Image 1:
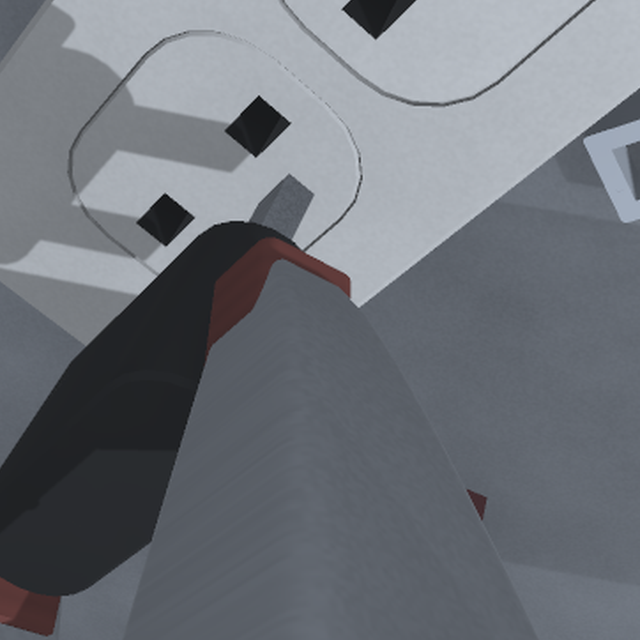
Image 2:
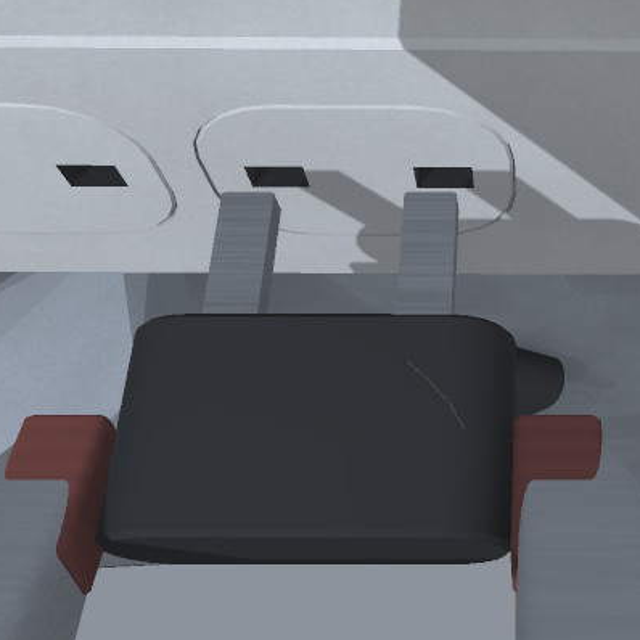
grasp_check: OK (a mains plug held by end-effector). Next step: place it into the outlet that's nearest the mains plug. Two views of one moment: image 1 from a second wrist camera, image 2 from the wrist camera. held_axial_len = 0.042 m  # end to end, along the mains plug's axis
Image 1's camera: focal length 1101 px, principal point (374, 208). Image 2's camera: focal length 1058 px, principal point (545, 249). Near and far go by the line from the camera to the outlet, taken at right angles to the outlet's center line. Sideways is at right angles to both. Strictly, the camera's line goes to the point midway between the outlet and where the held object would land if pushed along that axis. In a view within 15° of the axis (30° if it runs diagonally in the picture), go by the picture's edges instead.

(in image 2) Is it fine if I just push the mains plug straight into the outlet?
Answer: Not yet. Shift the mains plug 2.0 mm to the right and 7.4 mm further from the camera. Then push it straight in.
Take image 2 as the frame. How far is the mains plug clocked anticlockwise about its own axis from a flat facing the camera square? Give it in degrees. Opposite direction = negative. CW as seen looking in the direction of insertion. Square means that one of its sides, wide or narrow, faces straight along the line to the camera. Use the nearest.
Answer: 13
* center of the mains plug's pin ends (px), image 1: (237, 243)
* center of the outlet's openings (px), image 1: (209, 175)
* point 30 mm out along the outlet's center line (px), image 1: (114, 321)
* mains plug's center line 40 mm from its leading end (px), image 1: (105, 480)
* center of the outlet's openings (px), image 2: (360, 177)
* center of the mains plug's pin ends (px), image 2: (342, 198)
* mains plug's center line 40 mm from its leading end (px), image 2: (308, 528)
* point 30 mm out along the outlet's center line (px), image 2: (340, 393)
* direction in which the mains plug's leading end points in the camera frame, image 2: [0.00, -0.89, 0.46]
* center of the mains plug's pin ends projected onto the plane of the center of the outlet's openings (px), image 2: (347, 145)
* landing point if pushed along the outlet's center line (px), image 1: (256, 210)
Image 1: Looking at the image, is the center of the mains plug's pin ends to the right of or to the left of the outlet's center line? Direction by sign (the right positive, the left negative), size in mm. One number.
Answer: 7.6
